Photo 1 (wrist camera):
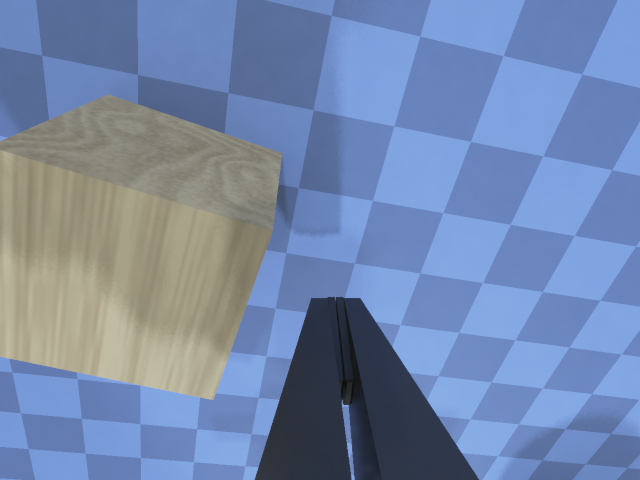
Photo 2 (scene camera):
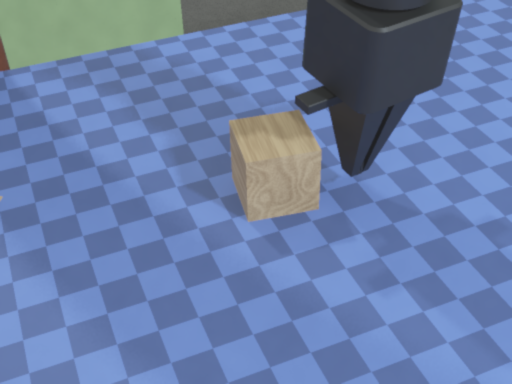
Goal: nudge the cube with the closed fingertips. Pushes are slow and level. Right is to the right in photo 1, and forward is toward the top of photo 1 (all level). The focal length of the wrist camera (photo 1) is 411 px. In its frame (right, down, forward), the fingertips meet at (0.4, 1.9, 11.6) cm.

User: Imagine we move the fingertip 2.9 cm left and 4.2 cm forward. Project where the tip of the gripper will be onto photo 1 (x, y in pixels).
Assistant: (210, 165)

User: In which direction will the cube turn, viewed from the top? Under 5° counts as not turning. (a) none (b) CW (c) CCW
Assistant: c

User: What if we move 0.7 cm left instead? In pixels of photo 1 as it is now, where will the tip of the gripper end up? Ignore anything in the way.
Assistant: (308, 308)
